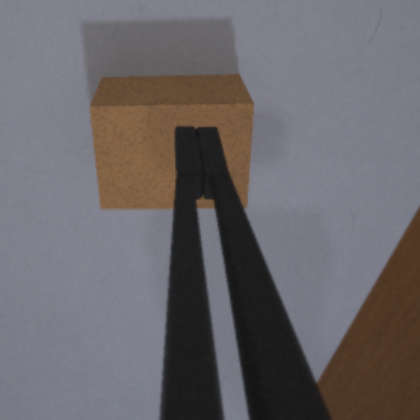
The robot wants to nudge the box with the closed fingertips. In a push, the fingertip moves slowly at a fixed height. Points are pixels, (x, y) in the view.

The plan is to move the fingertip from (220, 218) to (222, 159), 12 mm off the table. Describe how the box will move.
It slides, and turns counterclockwise by about 15° (seen from above).
